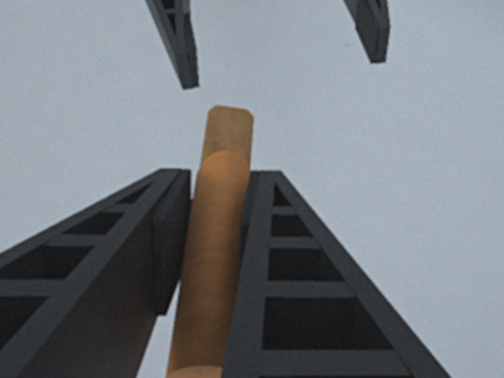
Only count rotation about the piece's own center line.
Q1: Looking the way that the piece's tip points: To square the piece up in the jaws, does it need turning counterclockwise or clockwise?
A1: counterclockwise
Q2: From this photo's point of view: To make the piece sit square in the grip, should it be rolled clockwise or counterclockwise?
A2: counterclockwise
